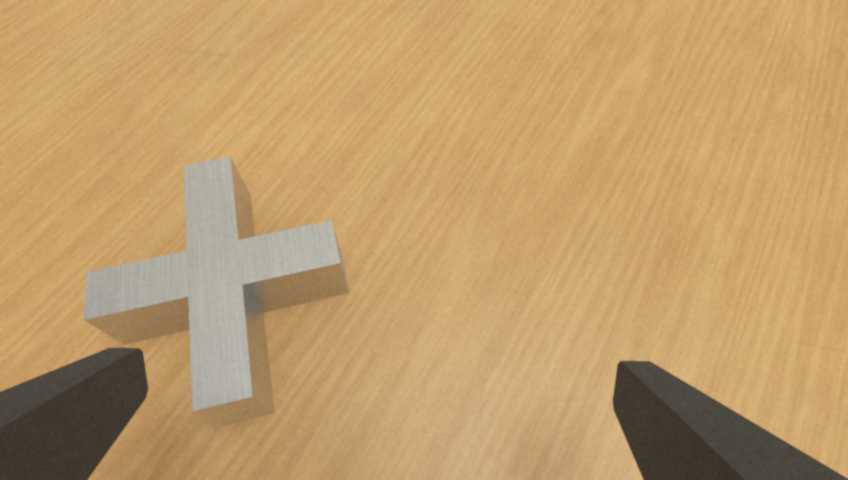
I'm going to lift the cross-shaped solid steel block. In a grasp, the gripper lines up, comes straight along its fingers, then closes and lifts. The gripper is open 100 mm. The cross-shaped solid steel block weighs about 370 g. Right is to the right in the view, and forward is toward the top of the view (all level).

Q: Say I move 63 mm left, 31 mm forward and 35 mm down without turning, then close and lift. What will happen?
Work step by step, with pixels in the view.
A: Open fingertips: (19, 298) and (348, 306)
Their height above the table: 14 mm
Way in: clear.
The fingers overlap it by 18 mm from their tips.
Width at the pads: 51 mm
Once gripped, the pads press on it about 15° from head-on.
Weight: about 370 g
Center of mass: (226, 283)
The pads can hold that.
Answer: It's held firmly, and lifts cleanly.

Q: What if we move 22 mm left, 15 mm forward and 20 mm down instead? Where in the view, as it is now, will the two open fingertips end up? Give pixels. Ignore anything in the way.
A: (112, 333) and (495, 342)
